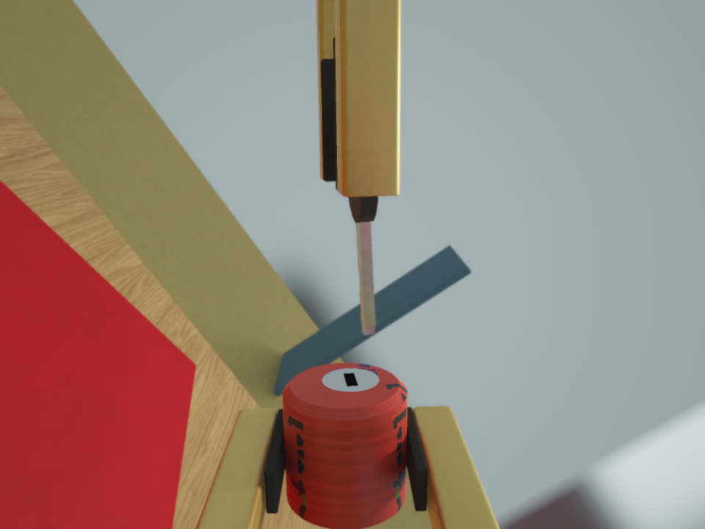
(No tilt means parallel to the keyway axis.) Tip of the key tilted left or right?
Right
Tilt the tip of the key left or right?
Left
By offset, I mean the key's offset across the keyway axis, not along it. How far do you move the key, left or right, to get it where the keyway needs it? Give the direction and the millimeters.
4.2 mm left
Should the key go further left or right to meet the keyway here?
left
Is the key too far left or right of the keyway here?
right
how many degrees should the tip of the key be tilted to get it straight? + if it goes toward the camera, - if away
+2°
